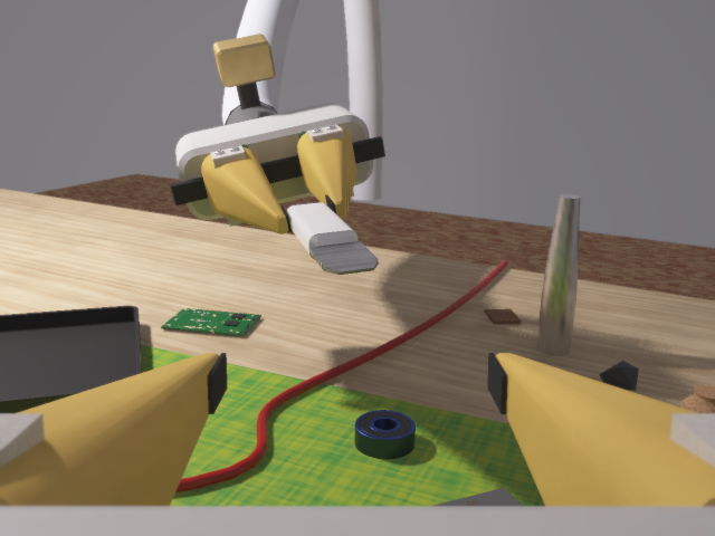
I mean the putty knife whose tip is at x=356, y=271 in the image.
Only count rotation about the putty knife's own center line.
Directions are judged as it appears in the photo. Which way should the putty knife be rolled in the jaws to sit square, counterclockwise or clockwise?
Counterclockwise
